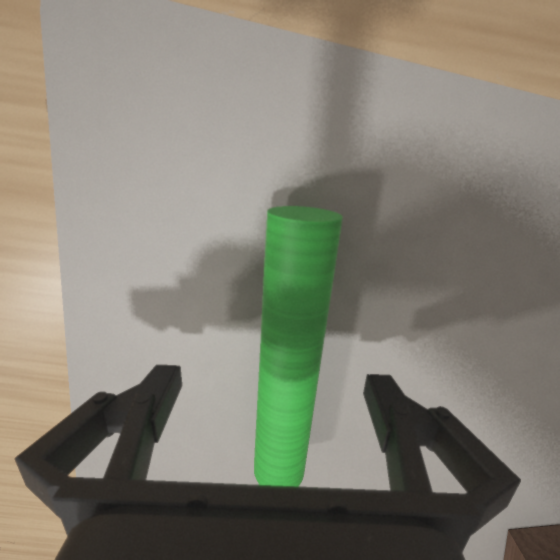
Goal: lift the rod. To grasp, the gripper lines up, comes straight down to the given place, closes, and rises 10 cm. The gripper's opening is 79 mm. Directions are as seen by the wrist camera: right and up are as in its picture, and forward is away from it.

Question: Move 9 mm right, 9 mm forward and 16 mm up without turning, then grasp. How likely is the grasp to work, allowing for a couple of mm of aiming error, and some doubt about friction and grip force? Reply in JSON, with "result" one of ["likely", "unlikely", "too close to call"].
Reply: {"result": "likely"}

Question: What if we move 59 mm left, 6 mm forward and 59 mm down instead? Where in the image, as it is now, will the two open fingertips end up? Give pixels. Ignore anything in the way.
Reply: (55, 501) and (229, 508)

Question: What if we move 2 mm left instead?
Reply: (178, 375) and (361, 383)
